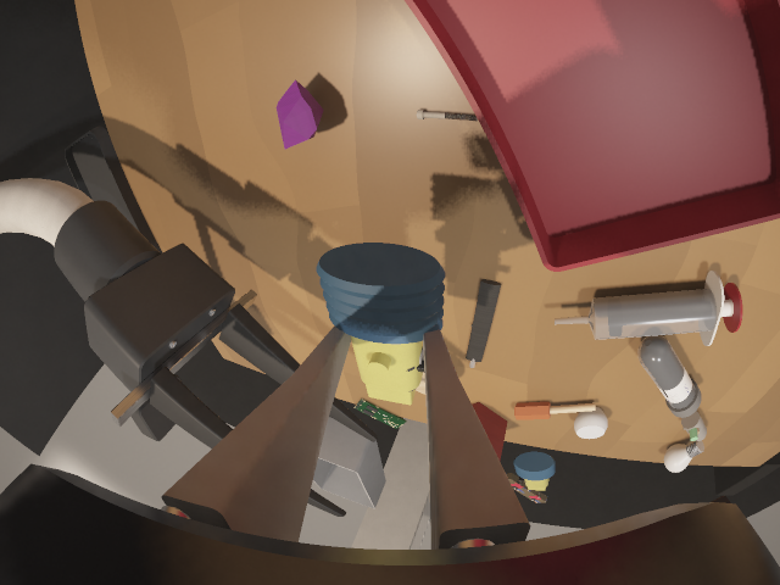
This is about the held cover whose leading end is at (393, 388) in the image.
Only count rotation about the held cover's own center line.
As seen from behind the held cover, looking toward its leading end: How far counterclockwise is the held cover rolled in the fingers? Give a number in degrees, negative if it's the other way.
-13
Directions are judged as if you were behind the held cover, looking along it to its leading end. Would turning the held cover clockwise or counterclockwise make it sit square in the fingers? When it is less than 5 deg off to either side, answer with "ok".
counterclockwise
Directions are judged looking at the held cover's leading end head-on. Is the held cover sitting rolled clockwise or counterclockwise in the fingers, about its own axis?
counterclockwise
